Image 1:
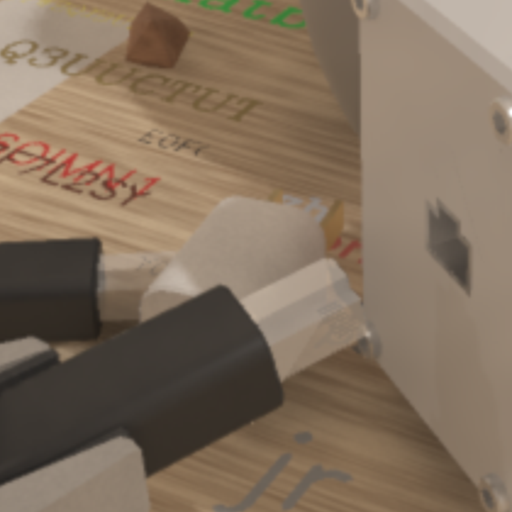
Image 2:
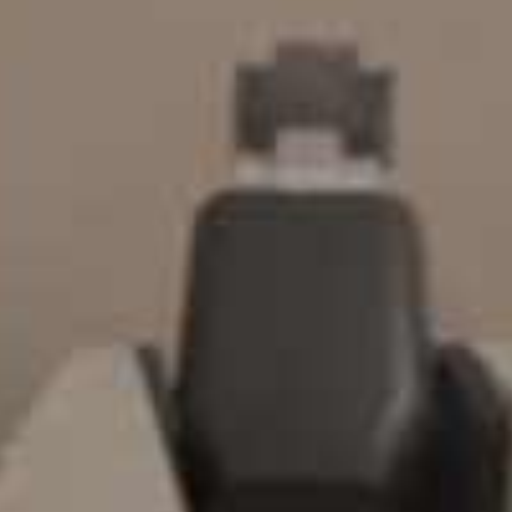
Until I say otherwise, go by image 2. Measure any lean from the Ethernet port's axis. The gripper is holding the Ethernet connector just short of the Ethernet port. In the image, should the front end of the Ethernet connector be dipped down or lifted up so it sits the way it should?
down
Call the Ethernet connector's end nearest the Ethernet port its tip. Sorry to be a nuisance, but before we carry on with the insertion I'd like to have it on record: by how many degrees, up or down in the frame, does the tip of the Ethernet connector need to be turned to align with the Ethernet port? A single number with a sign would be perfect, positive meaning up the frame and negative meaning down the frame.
-11°
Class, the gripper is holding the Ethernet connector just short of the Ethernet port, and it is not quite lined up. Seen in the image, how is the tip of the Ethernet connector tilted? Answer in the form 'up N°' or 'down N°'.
up 11°
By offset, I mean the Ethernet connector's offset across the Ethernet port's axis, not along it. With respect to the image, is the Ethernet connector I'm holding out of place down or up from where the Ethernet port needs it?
down
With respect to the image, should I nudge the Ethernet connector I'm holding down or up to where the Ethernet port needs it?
up
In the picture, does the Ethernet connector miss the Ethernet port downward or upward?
It misses downward in the picture.
